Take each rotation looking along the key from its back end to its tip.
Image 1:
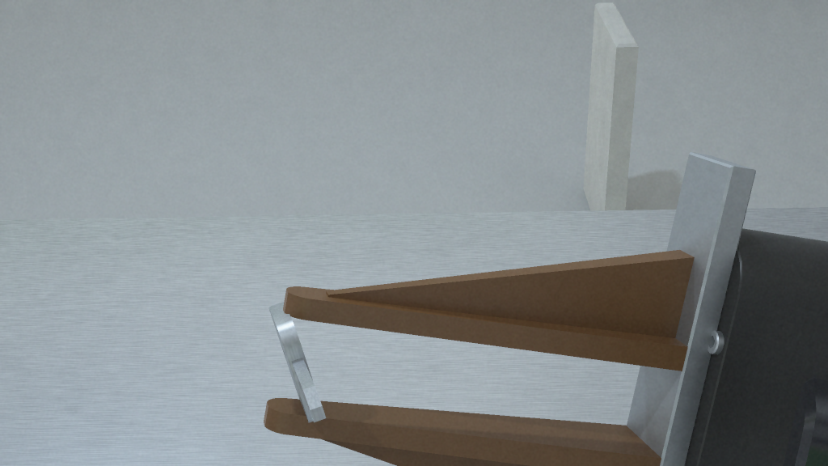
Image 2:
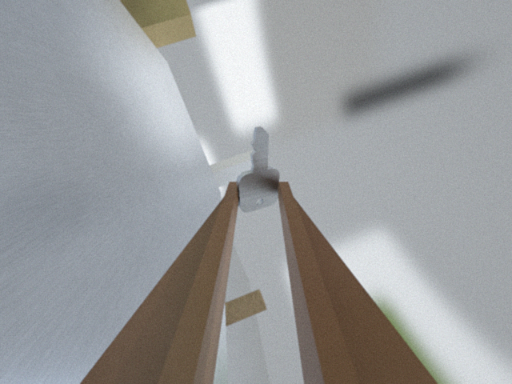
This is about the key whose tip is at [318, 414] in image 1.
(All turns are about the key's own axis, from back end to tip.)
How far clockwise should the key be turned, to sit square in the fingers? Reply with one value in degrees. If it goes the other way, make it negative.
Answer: -27
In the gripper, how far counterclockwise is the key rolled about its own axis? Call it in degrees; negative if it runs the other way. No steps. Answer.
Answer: -27
